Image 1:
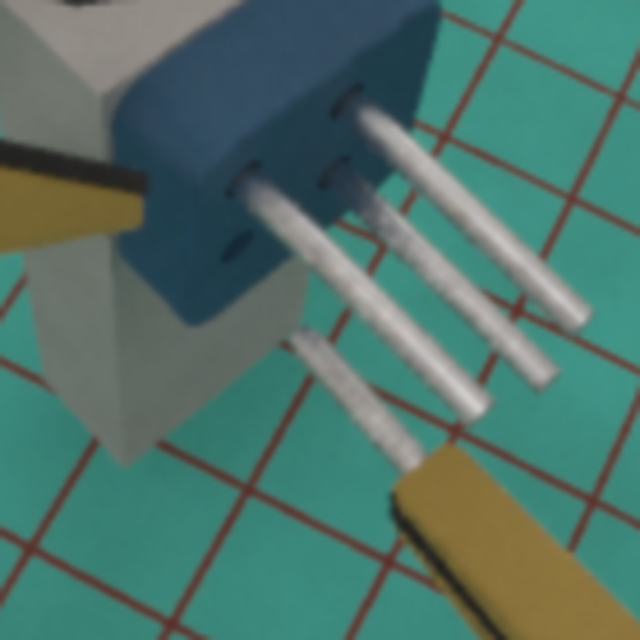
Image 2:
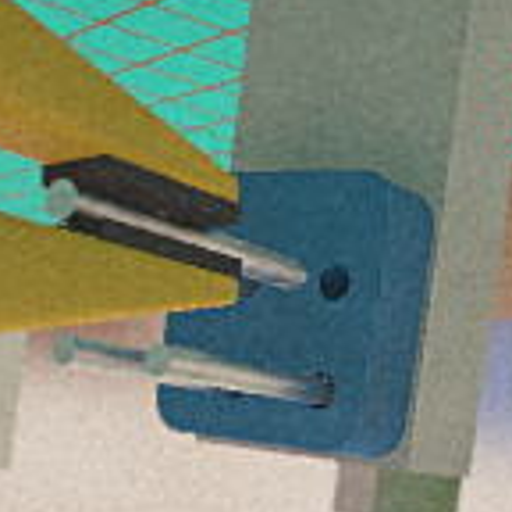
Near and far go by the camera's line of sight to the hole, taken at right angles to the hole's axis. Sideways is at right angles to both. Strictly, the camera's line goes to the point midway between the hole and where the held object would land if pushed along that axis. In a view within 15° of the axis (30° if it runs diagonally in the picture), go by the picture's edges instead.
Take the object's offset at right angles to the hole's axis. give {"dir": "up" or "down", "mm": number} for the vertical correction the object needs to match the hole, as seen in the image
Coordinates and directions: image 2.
{"dir": "up", "mm": 1}

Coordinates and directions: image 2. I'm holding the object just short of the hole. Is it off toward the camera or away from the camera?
It's off toward the camera.

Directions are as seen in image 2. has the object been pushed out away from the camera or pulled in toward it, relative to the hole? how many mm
pulled in toward the camera, 3 mm

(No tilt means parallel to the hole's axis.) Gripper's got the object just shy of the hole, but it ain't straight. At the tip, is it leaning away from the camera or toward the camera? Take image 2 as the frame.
Away
